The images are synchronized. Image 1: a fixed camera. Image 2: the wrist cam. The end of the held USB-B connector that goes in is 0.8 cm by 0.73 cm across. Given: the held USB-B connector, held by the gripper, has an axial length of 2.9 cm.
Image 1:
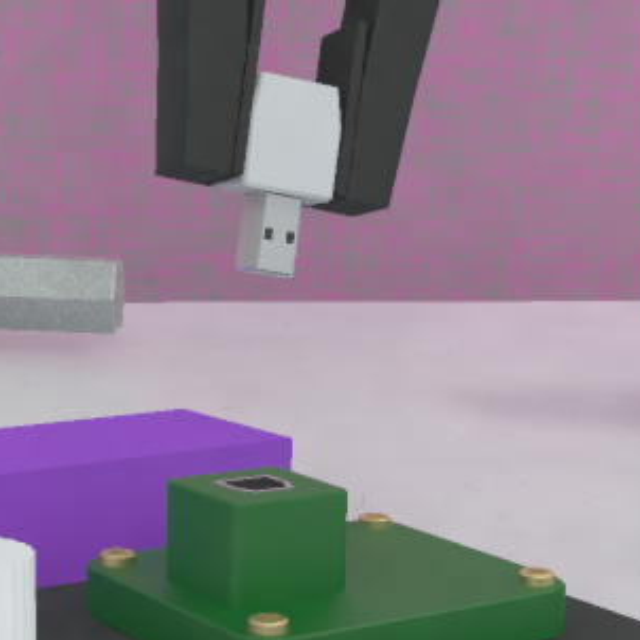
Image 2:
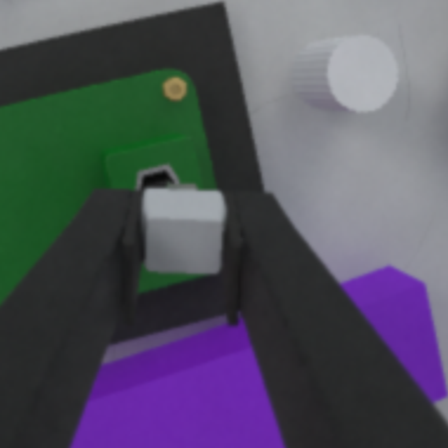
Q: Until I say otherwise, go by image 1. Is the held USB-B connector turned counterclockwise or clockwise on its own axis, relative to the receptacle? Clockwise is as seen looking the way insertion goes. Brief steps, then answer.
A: Across its tip, its midline runs from [242, 269] to [290, 277]
Matched to the receptacle, that would run from [245, 269] to [287, 277]
So it's rolled about 15° clockwise
=> Clockwise
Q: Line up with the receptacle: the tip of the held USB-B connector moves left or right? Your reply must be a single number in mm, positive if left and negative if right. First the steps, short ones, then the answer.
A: Tip at [266, 273], receptacle at [257, 484]
Gap along the axis ≈ 33.5 mm
Pushed straight in, it lands at [262, 485]
Its miss has a component of 5.7 px right
Scale that way ≈ 6.34 px/mm
Offset = 5.7 / 6.34 = 0.9 mm
=> 0.9
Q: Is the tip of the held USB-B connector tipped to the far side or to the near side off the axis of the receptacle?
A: Near side
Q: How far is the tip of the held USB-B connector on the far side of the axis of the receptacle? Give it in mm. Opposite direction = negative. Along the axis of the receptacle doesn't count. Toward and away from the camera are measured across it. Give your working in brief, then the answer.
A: Tip at [266, 273], receptacle at [257, 484]
Gap along the axis ≈ 33.5 mm
Pushed straight in, it lands at [262, 485]
Its miss has a component of 1.5 px to the near side
Scale that way ≈ 1.36 px/mm
Offset = 1.5 / 1.36 = 1.1 mm
=> -1.1
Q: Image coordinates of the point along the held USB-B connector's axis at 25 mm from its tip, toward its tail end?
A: [287, 111]
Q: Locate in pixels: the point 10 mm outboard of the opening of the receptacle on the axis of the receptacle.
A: [258, 422]
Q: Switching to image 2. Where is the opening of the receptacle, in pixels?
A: [157, 187]
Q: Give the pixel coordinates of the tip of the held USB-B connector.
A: [181, 201]
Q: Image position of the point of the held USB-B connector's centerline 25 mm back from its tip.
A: [183, 238]
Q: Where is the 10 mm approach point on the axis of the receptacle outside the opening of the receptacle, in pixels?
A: [164, 193]
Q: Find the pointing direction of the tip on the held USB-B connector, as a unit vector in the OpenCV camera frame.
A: [-0.03, -0.21, 0.98]
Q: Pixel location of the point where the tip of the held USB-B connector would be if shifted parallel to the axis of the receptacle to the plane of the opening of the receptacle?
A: [156, 182]
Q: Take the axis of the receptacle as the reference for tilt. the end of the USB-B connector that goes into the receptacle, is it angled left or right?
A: right
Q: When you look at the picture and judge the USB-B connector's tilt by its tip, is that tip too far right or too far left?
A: The tip is too far right.
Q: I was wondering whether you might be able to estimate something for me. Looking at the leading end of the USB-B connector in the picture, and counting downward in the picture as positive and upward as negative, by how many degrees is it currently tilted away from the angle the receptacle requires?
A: -7°
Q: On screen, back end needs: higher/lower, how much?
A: Higher, 7°
